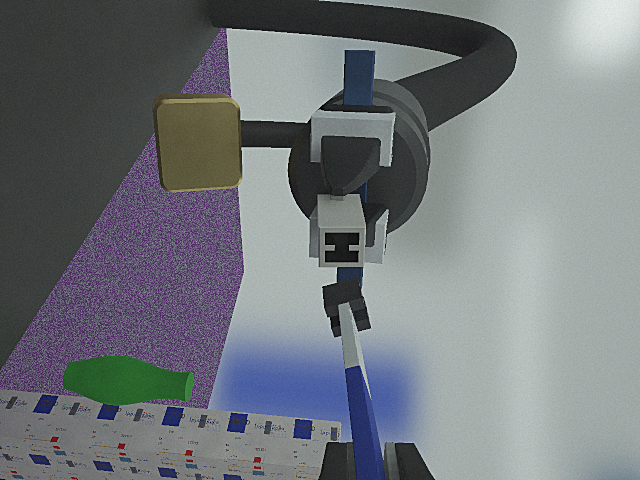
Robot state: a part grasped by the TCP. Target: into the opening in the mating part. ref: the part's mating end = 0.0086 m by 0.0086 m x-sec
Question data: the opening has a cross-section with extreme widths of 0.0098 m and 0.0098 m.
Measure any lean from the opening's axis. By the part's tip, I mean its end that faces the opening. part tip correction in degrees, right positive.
2
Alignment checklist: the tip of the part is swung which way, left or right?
left
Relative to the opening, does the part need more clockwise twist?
Yes.
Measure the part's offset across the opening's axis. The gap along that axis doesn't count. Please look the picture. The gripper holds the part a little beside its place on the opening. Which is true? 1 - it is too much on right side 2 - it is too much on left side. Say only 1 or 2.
2
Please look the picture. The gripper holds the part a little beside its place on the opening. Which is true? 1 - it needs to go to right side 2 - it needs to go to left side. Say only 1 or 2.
1
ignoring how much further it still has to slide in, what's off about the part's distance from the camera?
it's too close
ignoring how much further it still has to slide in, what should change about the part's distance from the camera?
make it farther
